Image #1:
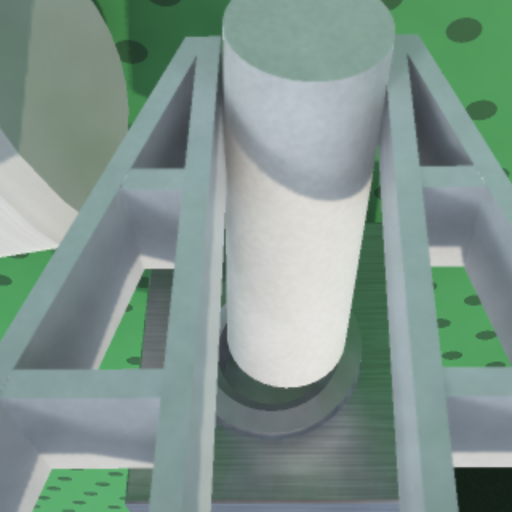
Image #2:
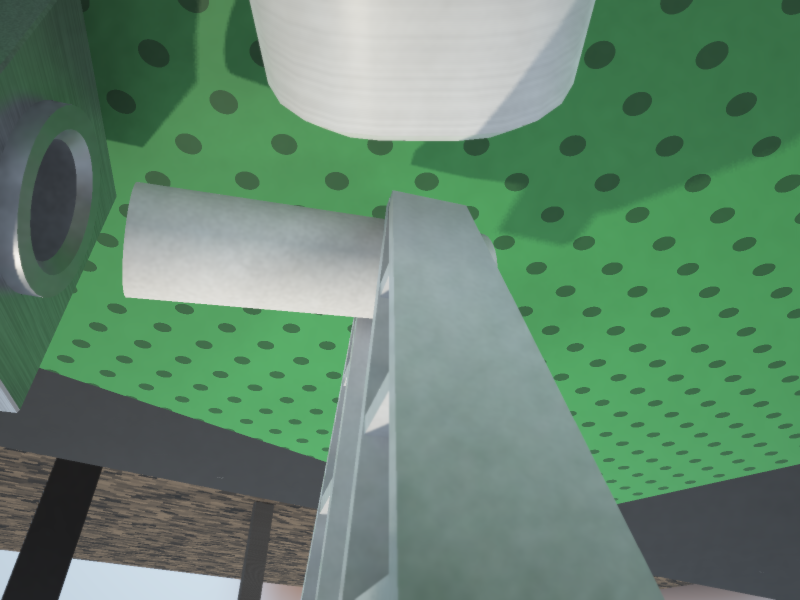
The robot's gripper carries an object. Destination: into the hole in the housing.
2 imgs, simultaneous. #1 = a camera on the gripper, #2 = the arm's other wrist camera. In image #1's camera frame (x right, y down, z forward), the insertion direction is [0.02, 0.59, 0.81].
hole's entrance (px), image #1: (272, 344)
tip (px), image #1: (286, 334)
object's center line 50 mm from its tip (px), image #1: (308, 31)
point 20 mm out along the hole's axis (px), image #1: (266, 276)
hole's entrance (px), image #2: (65, 203)
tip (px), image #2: (132, 239)
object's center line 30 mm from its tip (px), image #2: (350, 265)
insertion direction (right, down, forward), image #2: [-0.96, -0.17, -0.21]
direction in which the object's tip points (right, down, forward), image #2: [-0.94, -0.10, -0.34]
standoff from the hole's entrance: 8.6 mm
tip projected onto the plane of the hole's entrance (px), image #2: (61, 227)
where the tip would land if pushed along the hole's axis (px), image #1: (288, 360)
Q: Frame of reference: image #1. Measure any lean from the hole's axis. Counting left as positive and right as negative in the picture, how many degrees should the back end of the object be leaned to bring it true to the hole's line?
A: 4°
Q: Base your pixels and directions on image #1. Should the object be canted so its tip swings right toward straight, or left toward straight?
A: Right
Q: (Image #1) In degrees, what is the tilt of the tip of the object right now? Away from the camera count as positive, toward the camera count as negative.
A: -7°
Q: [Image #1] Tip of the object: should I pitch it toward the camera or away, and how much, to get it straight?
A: Away, 7°
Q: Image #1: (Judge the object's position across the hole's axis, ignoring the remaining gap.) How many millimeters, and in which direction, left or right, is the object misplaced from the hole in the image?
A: 1.9 mm, right
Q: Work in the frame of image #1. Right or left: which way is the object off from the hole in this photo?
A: It's off to the right.
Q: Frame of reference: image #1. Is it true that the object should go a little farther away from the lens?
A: Yes
